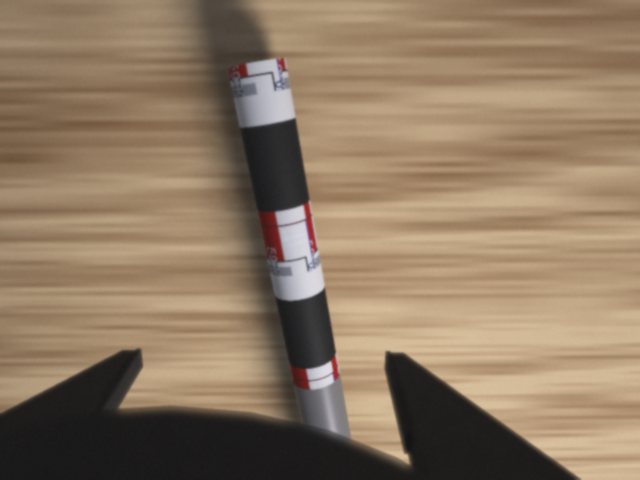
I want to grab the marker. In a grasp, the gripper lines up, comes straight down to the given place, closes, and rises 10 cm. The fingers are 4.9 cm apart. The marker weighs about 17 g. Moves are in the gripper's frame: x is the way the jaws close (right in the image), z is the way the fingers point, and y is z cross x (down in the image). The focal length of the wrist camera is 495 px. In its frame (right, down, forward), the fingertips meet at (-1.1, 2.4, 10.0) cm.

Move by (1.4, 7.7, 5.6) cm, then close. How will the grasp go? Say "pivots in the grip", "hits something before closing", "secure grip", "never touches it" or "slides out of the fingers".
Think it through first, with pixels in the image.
Open fingertips: (255, 460) and (392, 461)
Their height above the table: 0.8 cm
Way in: clear.
The fingers overlap it by 0.8 cm from their tips.
Width at the pads: 1.6 cm
Once gripped, the pads press on it about 10° from head-on.
Weight: about 17 g
Center of mass: (300, 295), 6.6 cm horizontally from the middle of where it's gripped
The pads can hold that.
Answer: secure grip

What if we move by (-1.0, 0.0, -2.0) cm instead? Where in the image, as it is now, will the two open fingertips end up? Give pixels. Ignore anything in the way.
(41, 421) and (340, 424)
